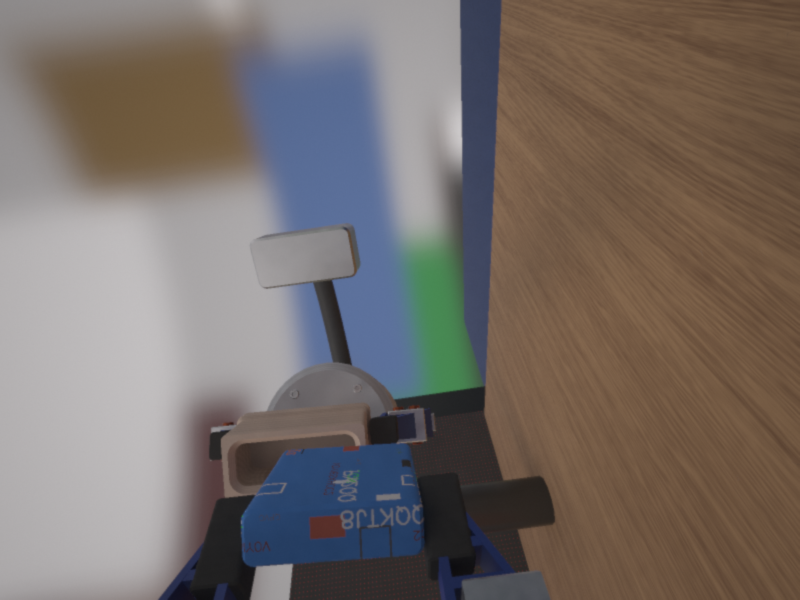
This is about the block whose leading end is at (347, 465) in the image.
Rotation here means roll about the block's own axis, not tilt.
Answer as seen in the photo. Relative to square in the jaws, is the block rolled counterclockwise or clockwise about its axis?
Clockwise

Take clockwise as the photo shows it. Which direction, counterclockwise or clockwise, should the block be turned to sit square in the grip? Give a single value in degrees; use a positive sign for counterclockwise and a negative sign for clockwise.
3

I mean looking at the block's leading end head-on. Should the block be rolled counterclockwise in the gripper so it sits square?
No

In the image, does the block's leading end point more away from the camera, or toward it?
Away
